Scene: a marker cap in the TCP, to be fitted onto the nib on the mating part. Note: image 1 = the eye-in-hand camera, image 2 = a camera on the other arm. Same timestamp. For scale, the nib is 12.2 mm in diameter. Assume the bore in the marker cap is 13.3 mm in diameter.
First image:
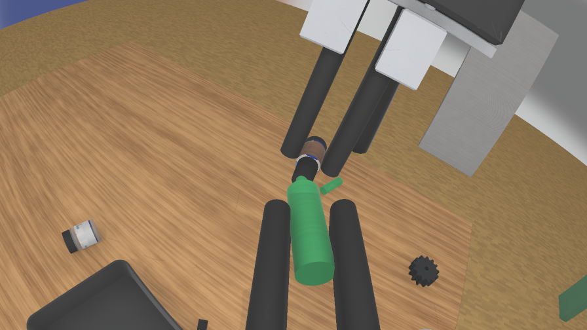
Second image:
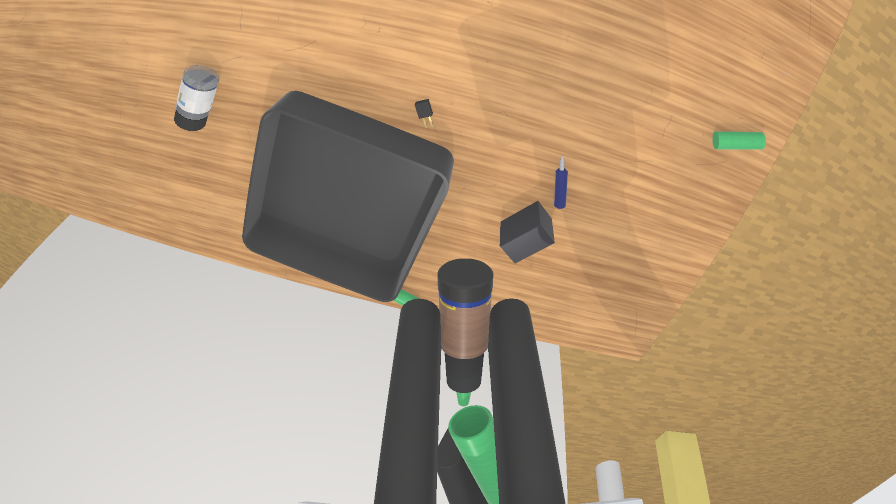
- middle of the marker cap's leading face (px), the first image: [302, 192]
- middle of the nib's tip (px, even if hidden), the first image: [297, 192]
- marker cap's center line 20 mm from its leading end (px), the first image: [307, 221]
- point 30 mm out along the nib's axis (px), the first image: [281, 232]
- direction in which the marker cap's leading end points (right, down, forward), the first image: [-0.09, -0.56, 0.82]
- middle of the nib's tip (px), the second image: [463, 402]
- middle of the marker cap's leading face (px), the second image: [469, 421]
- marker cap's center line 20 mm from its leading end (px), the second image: [486, 455]
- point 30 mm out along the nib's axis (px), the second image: [462, 454]
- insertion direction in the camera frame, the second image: [0.00, -0.87, -0.49]
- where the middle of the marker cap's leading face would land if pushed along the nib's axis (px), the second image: [470, 412]
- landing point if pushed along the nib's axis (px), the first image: [304, 186]
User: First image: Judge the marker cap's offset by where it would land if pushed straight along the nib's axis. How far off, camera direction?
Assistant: 4.6 mm too close to the camera.
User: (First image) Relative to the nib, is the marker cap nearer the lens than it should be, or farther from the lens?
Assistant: Nearer
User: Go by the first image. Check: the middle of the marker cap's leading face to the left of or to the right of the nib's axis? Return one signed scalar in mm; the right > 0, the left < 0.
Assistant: 2.4
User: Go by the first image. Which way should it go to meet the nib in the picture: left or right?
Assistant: Left
